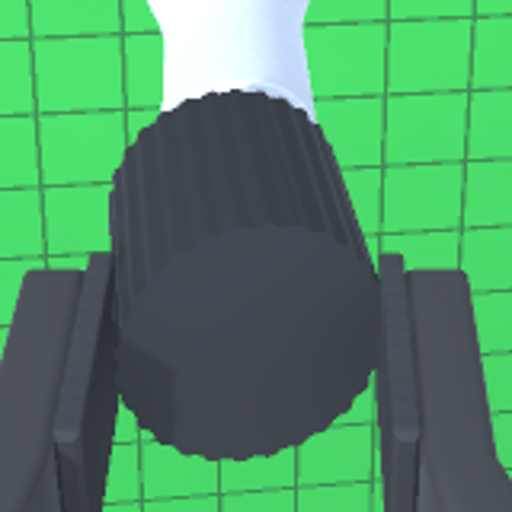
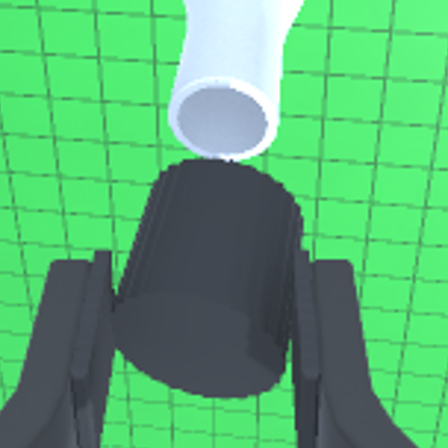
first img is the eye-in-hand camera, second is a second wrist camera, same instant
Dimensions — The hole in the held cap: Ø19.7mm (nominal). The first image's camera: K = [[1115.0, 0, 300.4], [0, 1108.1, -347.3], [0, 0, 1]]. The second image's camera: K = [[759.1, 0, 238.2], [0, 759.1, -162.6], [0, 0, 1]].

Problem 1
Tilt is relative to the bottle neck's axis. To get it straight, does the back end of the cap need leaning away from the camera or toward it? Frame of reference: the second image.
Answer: Toward the camera

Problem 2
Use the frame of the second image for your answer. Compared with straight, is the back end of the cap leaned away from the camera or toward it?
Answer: Away from the camera

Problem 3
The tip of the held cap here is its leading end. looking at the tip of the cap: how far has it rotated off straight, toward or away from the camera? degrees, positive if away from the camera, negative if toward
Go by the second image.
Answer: -5°

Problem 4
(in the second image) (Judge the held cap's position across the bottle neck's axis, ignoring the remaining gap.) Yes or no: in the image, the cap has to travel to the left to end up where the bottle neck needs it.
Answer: Yes

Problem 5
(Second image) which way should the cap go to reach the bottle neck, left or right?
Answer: left

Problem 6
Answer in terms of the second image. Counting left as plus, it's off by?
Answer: -2.6 mm

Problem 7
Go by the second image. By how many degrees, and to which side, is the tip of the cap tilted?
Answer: 5° to the right

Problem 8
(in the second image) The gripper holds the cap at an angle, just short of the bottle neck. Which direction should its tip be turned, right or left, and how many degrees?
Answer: Left, 5 degrees

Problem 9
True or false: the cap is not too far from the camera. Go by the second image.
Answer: False

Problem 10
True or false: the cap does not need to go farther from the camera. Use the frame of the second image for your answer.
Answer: True
